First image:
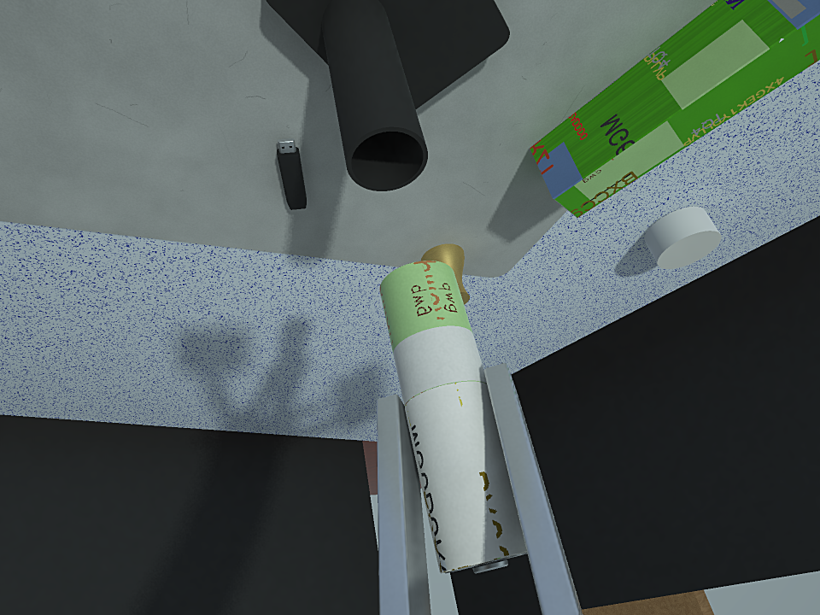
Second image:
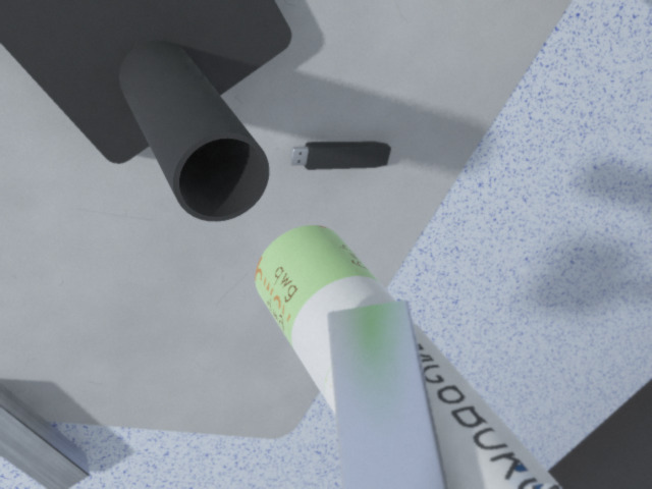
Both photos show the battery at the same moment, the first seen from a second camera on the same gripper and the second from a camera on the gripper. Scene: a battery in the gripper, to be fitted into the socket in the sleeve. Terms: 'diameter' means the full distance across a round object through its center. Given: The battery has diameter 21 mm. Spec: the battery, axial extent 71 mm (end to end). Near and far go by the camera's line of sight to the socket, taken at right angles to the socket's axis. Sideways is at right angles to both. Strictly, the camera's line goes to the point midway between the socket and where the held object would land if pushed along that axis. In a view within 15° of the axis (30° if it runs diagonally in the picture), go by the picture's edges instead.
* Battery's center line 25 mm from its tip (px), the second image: [354, 339]
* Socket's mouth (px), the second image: [222, 178]
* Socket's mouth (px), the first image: [387, 161]
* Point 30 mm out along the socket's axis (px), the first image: [405, 235]

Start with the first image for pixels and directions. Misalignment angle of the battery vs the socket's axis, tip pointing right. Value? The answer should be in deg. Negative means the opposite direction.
-1

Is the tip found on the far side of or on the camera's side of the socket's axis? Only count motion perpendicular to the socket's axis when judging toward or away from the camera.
Far side

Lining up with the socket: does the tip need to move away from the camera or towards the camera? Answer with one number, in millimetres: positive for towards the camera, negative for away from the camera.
4

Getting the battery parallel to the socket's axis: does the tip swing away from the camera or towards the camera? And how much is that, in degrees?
1° away
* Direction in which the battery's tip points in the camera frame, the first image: [-0.21, -0.85, 0.48]
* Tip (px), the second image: [300, 267]
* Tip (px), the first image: [416, 282]
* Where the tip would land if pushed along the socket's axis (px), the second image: [237, 174]
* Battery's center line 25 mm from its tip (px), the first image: [438, 364]
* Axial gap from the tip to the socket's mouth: 43 mm
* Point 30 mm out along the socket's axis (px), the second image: [261, 239]
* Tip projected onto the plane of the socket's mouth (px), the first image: [390, 170]

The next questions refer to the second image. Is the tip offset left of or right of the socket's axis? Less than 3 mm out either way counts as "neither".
Right
